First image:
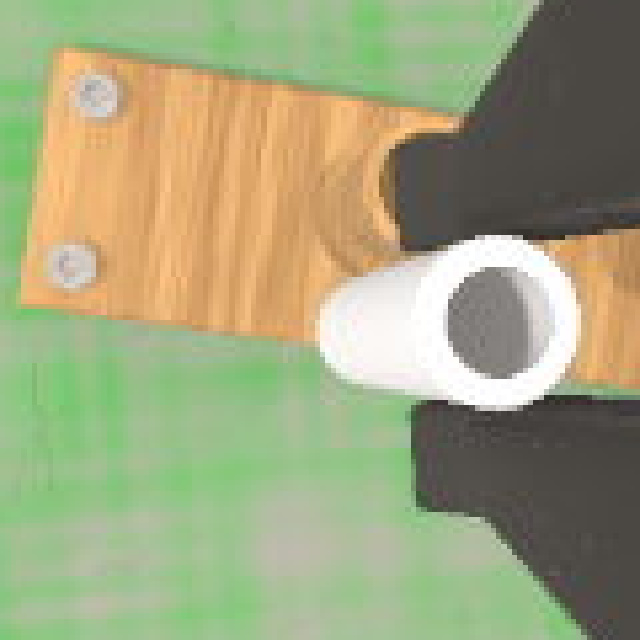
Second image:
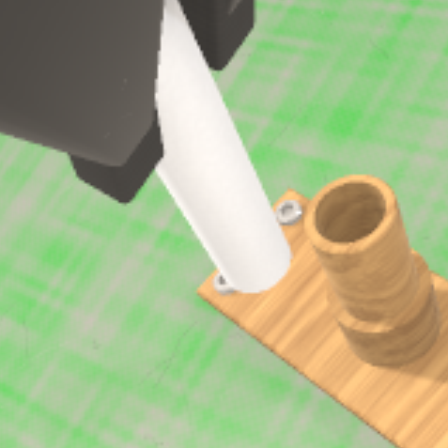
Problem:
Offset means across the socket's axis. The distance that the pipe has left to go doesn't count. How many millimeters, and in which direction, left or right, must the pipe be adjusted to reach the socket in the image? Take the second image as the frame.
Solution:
15.4 mm, right
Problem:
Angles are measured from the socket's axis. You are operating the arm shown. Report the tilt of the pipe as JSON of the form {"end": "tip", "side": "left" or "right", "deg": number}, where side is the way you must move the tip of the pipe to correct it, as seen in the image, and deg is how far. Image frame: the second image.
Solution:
{"end": "tip", "side": "right", "deg": 2}
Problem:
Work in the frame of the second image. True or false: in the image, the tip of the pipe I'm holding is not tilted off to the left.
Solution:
False
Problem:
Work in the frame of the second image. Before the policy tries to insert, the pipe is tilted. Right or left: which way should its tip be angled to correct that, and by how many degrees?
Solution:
Right, 2 degrees
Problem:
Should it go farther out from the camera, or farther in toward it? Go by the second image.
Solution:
Farther out from the camera, 2.5 mm.
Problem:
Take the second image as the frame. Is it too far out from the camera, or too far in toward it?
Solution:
Too far in toward the camera, 2.5 mm.
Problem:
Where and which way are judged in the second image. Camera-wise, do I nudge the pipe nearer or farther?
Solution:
farther
